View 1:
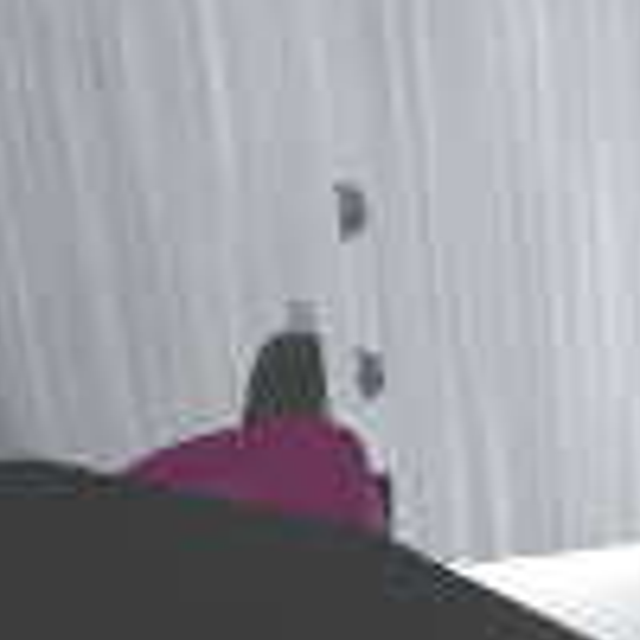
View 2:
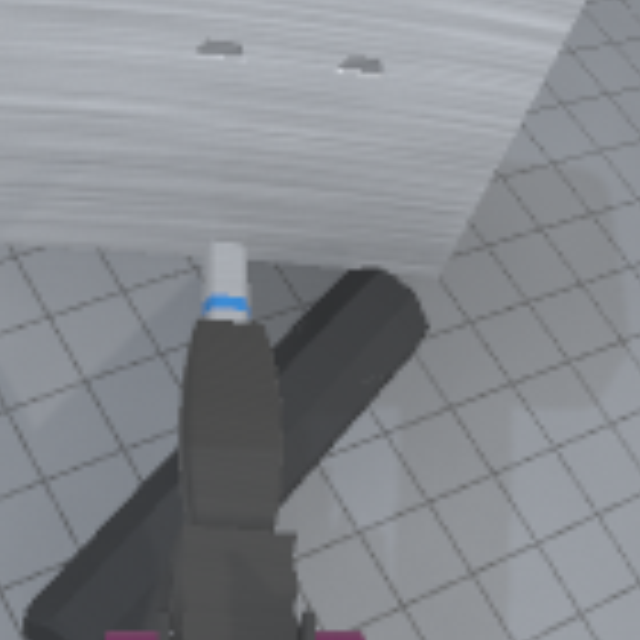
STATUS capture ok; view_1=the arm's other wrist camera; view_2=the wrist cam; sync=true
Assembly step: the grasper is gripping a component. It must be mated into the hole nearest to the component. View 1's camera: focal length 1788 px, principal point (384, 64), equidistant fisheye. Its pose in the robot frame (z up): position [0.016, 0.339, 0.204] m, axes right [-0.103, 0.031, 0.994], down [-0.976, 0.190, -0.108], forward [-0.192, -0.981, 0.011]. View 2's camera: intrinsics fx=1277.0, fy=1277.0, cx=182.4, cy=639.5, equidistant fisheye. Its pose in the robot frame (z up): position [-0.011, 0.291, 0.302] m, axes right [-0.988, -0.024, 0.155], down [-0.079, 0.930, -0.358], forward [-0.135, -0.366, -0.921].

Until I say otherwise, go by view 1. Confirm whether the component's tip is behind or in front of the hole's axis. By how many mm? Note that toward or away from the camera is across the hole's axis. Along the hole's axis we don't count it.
behind, 0.4 mm

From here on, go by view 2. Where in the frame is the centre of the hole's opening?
(221, 49)

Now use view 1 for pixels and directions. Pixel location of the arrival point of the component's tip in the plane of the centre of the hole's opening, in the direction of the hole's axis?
(305, 215)

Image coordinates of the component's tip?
(304, 324)

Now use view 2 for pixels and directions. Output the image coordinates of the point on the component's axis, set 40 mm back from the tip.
(232, 597)

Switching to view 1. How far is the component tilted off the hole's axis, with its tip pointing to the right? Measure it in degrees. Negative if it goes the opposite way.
1.9

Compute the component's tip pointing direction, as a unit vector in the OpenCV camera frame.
[0.00, -0.22, 0.98]

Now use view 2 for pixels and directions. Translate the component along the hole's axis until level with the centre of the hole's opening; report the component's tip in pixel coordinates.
(214, 75)

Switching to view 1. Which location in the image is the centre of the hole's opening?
(351, 210)

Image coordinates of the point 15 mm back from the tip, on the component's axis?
(296, 399)

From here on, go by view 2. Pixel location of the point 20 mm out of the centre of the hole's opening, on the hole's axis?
(230, 174)

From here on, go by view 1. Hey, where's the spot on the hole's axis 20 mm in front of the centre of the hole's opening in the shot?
(356, 288)

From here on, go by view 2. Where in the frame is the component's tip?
(226, 247)

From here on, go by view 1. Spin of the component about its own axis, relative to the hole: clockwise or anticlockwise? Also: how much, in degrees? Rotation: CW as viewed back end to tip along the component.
Can't tell exactly from this view: somewhere between 22.0° clockwise and 7.0° anticlockwise. A closer look or another angle would help.
